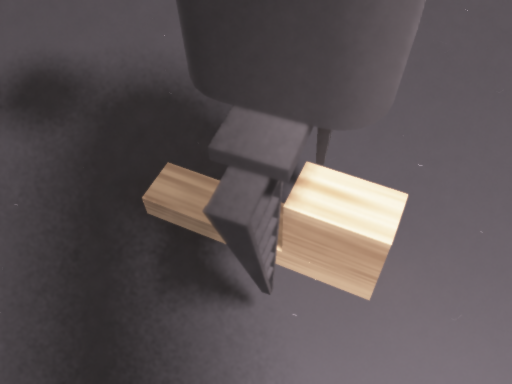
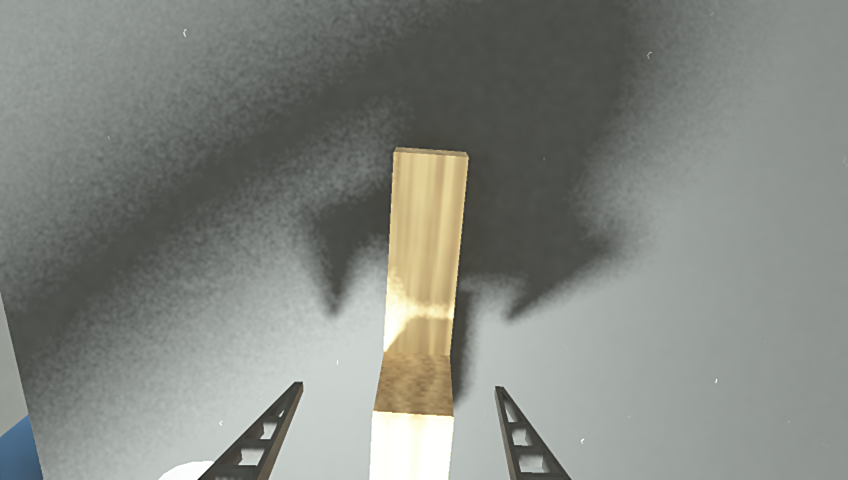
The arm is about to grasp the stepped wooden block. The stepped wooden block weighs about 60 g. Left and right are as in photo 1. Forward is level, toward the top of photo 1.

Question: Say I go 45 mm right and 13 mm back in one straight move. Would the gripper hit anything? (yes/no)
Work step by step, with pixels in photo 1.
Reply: Path of the gripper's tip: [296, 220] to [400, 243]
Height above the table: 34 mm to 34 mm
Nothing is in the way.
Answer: no
